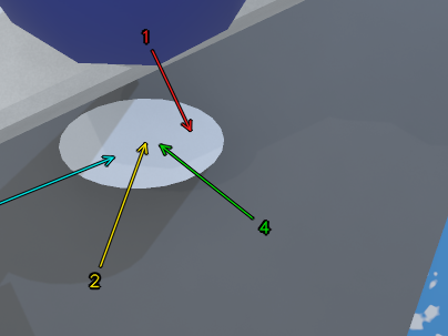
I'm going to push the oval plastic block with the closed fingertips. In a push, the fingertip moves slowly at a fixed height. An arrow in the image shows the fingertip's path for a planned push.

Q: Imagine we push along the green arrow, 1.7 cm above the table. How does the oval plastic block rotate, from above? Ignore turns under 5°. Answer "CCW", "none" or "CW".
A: CCW
